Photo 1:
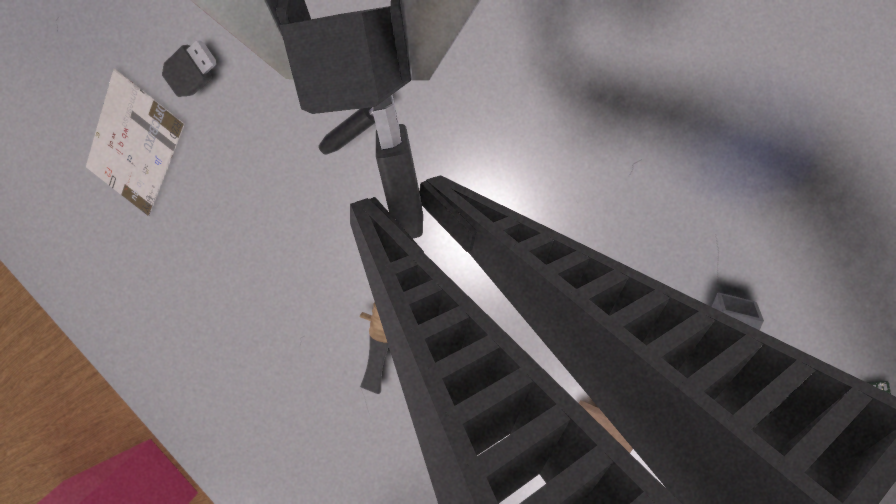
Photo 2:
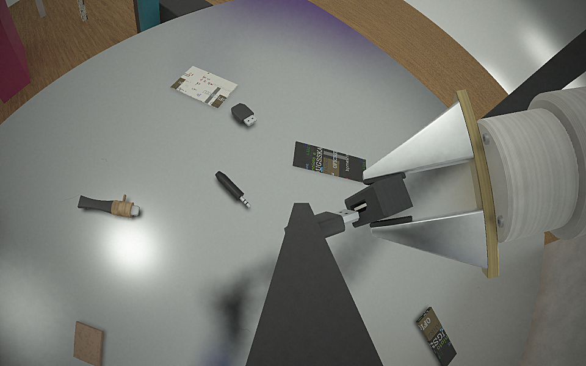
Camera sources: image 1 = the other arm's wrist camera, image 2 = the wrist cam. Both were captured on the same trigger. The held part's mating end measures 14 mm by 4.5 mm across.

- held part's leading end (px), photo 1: (382, 99)
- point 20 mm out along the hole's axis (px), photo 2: (321, 220)
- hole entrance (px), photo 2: (358, 207)
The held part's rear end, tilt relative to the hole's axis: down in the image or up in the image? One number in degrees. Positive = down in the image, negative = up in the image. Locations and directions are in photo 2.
0
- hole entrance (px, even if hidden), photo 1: (366, 93)
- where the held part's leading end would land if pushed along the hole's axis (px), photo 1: (380, 89)
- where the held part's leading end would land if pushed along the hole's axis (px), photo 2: (356, 213)
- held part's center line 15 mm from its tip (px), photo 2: (323, 224)
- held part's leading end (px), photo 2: (352, 214)
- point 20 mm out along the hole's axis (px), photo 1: (384, 182)
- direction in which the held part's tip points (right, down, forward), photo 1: [-0.16, -0.84, -0.52]
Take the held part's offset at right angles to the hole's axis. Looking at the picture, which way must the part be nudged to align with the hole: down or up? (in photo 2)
Up
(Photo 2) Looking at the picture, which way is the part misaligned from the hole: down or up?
Down
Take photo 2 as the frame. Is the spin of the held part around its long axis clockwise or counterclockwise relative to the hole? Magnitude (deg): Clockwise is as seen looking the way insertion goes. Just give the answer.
clockwise, 16°
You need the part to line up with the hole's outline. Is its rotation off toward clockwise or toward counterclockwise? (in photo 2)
It's off toward clockwise.
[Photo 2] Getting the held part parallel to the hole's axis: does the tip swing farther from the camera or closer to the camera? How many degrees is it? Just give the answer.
farther, 6°
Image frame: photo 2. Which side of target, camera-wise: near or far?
Far.
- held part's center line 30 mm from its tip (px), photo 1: (408, 218)
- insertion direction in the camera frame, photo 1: [-0.14, -0.89, -0.43]
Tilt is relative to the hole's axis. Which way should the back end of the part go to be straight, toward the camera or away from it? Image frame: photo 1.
Toward the camera, by 6°.
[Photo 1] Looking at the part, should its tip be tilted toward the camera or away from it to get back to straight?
away
